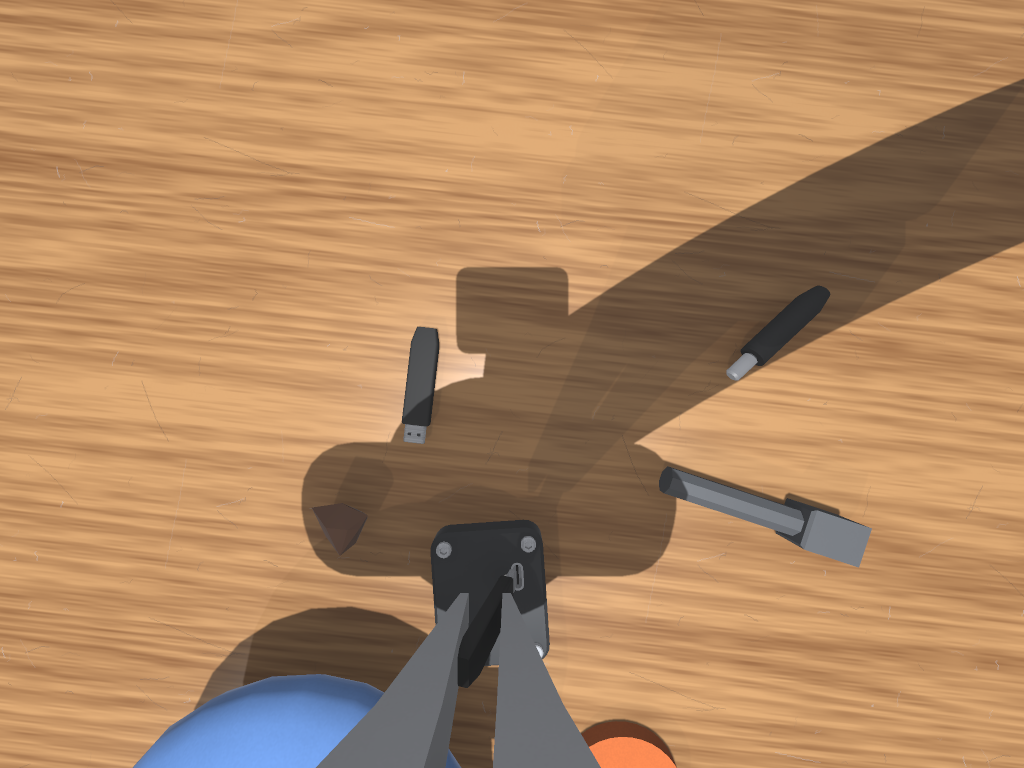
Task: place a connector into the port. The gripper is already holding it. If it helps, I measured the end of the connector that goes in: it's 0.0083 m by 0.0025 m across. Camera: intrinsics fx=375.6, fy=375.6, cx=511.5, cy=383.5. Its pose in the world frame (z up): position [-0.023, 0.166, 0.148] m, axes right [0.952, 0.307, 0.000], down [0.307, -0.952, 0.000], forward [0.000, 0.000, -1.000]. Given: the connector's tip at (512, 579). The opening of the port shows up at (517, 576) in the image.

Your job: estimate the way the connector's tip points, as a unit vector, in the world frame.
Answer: [0.26, 0.11, -0.96]
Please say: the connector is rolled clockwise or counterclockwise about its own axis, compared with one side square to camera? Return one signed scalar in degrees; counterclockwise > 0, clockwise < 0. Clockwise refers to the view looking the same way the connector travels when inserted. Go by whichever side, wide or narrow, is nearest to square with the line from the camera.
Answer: +27
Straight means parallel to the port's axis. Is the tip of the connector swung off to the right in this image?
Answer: Yes.
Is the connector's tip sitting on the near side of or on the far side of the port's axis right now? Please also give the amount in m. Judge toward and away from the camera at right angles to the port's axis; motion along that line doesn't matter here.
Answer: 0.0002 m to the far side
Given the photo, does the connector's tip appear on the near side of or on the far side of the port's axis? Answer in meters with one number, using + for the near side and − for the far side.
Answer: -0.0002
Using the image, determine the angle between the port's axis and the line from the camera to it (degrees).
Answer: 27
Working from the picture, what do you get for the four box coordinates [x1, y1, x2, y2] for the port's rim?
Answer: [513, 564, 522, 588]
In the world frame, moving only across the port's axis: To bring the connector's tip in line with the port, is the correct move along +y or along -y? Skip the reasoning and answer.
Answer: +y
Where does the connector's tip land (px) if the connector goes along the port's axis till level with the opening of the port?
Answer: (512, 577)
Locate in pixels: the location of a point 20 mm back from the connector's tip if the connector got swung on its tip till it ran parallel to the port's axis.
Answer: (512, 613)
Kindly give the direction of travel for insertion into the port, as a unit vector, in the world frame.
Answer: [0.00, 0.00, -1.00]
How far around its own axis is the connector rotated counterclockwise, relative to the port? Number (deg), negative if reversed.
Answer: -4
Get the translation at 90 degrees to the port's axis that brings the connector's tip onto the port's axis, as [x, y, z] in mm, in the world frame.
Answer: [1.7, 0.8, 0.0]
